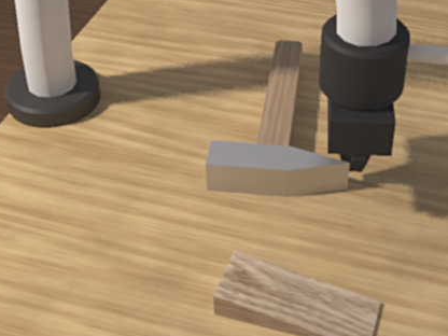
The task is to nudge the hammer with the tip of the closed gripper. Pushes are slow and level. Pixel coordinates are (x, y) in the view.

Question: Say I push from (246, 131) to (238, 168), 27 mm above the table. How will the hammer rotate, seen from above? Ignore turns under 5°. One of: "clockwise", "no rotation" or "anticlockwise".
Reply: anticlockwise
